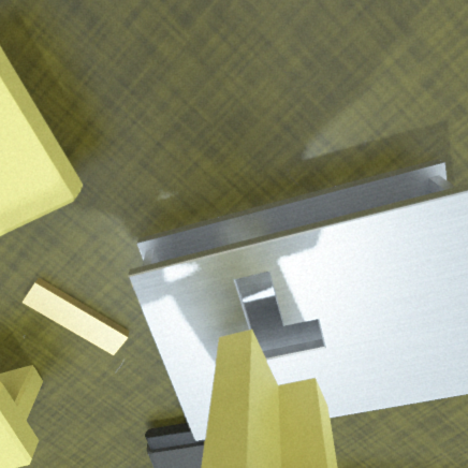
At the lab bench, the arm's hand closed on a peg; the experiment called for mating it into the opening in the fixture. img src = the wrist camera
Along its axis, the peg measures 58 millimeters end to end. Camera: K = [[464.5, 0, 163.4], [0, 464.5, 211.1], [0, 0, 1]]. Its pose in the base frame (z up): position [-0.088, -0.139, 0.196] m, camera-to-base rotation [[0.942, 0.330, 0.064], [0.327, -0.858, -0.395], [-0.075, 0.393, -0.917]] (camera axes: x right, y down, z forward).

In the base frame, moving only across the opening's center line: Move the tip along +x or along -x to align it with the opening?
+x
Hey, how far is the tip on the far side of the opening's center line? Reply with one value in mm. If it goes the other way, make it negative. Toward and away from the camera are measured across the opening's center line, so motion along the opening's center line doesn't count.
6
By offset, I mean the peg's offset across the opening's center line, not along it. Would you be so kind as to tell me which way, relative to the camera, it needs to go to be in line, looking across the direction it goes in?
Toward the camera
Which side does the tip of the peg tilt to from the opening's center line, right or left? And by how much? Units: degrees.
7° right
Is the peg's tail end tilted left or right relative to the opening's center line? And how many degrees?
7° left
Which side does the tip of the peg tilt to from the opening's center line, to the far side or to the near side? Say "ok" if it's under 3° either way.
ok
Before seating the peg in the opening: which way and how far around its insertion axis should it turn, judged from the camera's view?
clockwise 7°
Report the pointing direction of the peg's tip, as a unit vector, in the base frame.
[0.10, 0.06, -0.99]
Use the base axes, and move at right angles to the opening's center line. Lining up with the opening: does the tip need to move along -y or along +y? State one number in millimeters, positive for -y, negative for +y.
-8
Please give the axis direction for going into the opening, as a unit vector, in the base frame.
[0.00, 0.00, -1.00]
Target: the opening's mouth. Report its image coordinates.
(264, 318)
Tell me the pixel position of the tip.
(255, 372)
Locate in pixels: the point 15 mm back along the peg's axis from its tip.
(254, 415)
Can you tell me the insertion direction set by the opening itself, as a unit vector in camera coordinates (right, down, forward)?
[0.08, -0.39, 0.92]
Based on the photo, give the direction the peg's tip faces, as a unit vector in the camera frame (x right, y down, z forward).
[0.19, -0.41, 0.89]
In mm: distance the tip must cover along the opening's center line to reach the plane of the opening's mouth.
15 mm
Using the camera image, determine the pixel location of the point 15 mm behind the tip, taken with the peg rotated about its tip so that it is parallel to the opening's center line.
(262, 415)
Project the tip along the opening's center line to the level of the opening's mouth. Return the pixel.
(250, 337)
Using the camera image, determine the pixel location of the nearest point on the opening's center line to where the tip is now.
(271, 352)
